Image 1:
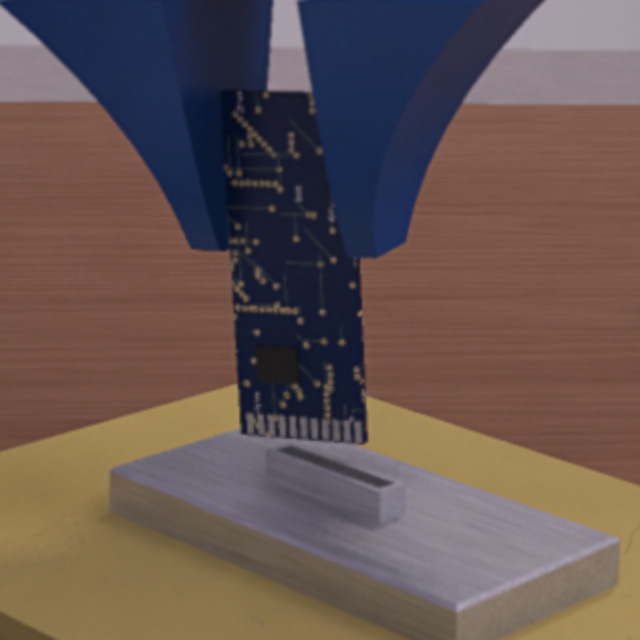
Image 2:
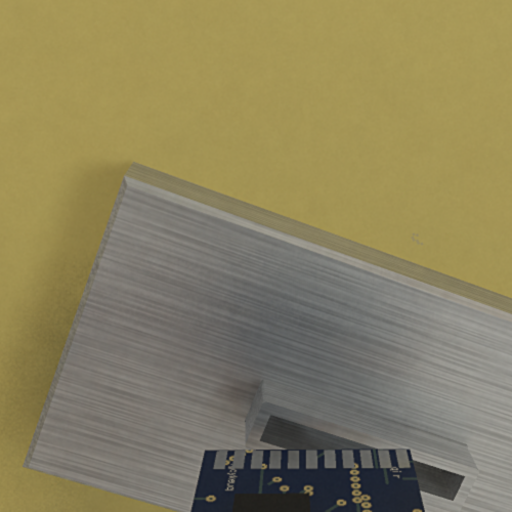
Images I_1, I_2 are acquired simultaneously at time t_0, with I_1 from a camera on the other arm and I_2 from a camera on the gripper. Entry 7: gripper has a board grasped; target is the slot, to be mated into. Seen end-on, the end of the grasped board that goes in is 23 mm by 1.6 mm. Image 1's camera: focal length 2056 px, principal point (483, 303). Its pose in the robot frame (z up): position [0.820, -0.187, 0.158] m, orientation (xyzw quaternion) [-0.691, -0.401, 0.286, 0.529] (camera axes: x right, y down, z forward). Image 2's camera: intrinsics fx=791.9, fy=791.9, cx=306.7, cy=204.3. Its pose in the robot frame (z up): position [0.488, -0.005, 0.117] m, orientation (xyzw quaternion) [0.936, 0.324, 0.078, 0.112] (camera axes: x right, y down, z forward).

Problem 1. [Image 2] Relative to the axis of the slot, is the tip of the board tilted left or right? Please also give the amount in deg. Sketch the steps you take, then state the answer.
Tip at (307, 454)
10 mm back along its center line: (307, 509)
If it were straight, that would be at (314, 511)
The difference has a component of 6.5 px left
At about 9.96 px/mm, that's 6.5 / 9.96 = 0.7 mm
Its back end leans asin(0.7 / 10) = 4° that way, so its tip points right
So: 4° right
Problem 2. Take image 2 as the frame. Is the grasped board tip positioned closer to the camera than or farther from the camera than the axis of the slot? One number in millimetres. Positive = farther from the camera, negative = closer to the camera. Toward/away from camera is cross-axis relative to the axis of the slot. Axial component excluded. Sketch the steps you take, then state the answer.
Image 2: tip at (307, 454), slot at (364, 459)
Image 1: tip at (303, 438), slot at (334, 466)
Let g be the gap along the axis, d the offset away from image 2's camera, and s the offset to the right in image 2
s ≈ -6.3 mm
In image 2 it looks -1.9 mm out along the axis: 0.56 g + 0.83 d + 0.05 s = -1.9
In image 1 it looks 4.6 mm out along the axis: 0.94 g - 0.34 d - 0.08 s = 4.6
Solving: g = 2.9 mm, d = -3.9 mm
So: -3.9
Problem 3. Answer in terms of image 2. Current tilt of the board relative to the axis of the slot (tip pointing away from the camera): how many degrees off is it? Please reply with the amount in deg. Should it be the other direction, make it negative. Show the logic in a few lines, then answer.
Tip at (307, 454)
10 mm back along its center line: (307, 509)
If it were straight, that would be at (314, 511)
The difference has a component of 3.2 px closer to the camera
At about 8.56 px/mm, that's 3.2 / 8.56 = 0.4 mm
Its back end leans asin(0.4 / 10) = 2° that way, so its tip points farther from the camera
So: +2
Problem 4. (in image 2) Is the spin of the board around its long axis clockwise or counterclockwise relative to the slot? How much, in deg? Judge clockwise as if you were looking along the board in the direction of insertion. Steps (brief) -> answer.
Across its tip, its midline runs from (205, 455) to (409, 454)
Matched to the slot, that would run from (211, 420) to (401, 488)
So it's rolled about 22° counterclockwise
So: 22° counterclockwise
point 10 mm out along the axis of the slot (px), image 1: (334, 409)
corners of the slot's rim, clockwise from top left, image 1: (275, 450), (291, 445), (395, 483), (380, 488)
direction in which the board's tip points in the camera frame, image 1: [0.03, 0.97, 0.23]
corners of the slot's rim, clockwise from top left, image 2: (270, 414), (465, 476), (453, 500), (259, 440)
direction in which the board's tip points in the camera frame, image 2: [0.00, -0.24, 0.97]
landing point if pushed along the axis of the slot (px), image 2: (305, 440)
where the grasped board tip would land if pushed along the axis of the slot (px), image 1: (303, 455)
